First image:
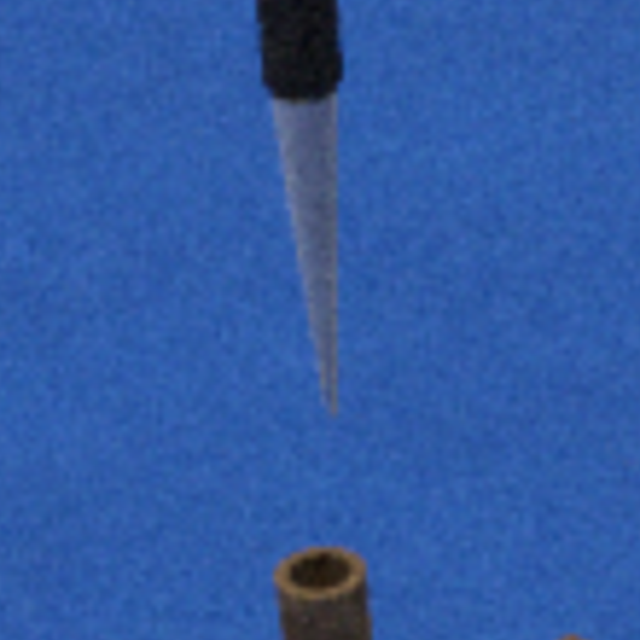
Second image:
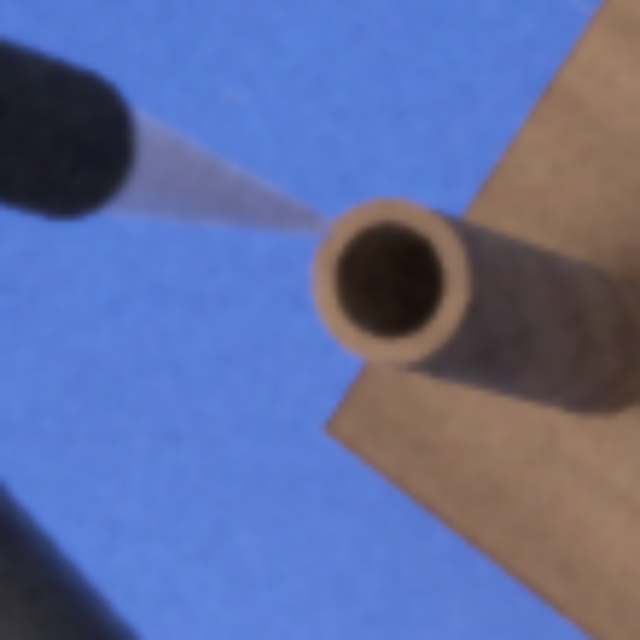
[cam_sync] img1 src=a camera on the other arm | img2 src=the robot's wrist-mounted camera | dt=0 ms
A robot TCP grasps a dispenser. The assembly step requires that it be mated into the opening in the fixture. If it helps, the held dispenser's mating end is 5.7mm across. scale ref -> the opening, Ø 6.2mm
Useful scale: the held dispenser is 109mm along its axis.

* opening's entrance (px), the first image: [320, 571]
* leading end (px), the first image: [332, 412]
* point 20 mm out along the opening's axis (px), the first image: [300, 384]
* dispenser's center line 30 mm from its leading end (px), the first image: [304, 100]
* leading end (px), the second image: [322, 226]
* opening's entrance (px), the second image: [389, 280]
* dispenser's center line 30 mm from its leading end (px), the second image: [81, 148]
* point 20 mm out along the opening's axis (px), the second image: [251, 238]
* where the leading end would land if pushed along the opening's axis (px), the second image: [433, 261]
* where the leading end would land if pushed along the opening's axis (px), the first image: [347, 567]
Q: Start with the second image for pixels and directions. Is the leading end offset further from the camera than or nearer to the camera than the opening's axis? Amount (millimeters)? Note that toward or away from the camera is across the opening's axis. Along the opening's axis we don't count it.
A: nearer, 2.1 mm
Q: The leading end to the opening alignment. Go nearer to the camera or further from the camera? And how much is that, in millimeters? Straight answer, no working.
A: further, 2.1 mm
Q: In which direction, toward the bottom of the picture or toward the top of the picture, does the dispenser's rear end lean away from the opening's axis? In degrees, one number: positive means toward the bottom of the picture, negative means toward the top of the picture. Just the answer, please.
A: 0
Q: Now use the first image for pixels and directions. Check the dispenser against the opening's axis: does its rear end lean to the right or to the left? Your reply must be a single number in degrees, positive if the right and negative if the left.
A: 0
